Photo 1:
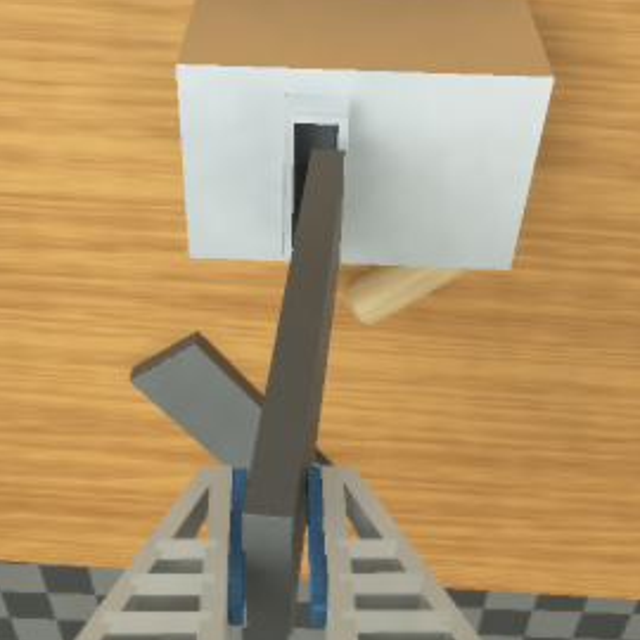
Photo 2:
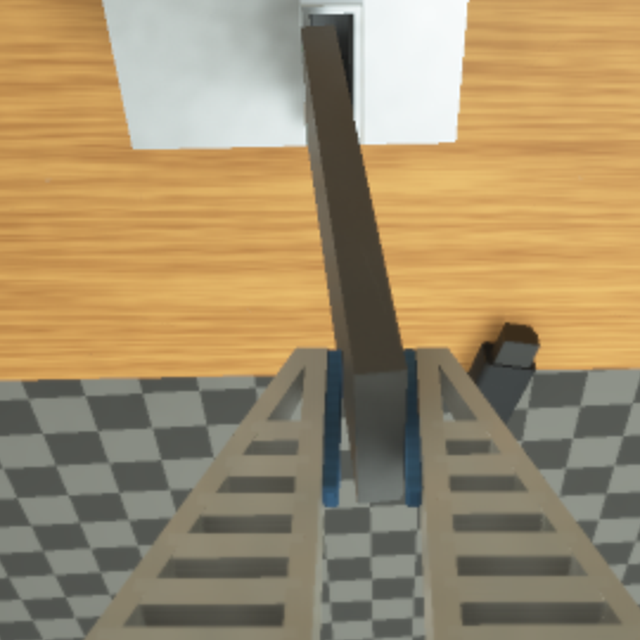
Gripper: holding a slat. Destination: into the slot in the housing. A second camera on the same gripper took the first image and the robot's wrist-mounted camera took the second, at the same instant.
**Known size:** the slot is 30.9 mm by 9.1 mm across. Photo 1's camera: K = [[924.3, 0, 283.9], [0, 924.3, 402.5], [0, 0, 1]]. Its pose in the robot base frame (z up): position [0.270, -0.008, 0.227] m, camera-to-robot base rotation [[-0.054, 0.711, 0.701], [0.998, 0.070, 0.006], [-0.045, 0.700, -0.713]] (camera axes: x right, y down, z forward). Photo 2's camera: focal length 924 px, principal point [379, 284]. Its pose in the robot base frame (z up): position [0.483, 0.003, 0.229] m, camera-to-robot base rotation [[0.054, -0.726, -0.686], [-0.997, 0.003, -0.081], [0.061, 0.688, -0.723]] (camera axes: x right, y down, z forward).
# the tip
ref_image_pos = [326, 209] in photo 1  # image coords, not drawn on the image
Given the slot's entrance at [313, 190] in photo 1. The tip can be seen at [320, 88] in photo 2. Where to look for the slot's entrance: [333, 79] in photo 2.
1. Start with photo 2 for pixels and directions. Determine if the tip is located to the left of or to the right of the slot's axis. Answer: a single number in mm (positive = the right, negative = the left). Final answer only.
-2.8

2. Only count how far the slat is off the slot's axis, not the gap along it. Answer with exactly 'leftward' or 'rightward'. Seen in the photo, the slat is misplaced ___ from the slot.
leftward

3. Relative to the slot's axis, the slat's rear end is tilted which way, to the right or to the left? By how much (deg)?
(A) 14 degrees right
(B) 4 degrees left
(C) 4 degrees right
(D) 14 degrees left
C

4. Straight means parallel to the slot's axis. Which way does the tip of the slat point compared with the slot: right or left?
Left

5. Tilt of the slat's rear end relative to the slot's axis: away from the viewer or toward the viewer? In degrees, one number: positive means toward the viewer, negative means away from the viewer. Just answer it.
1

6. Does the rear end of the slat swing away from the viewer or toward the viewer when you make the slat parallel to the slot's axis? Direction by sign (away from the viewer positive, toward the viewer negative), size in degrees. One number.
1
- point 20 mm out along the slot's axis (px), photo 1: [311, 243]
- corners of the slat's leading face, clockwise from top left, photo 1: [311, 147], [345, 150], [339, 265], [308, 263]
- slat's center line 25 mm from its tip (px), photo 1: [315, 282]
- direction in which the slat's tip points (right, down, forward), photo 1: [0.12, -0.70, 0.70]
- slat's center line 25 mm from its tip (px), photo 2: [332, 156]
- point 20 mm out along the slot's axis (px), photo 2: [335, 132]
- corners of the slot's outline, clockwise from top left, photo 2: [309, 14], [354, 13], [354, 138], [314, 139]
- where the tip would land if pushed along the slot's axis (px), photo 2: [320, 74]
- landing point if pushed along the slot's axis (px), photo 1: [326, 196]

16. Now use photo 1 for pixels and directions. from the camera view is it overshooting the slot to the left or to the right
to the right
